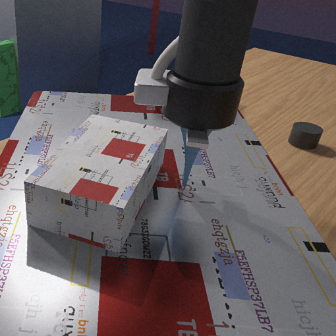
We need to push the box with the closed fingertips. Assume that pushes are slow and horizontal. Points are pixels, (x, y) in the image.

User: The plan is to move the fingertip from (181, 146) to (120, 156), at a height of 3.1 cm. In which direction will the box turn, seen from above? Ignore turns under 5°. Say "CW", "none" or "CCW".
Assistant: CCW
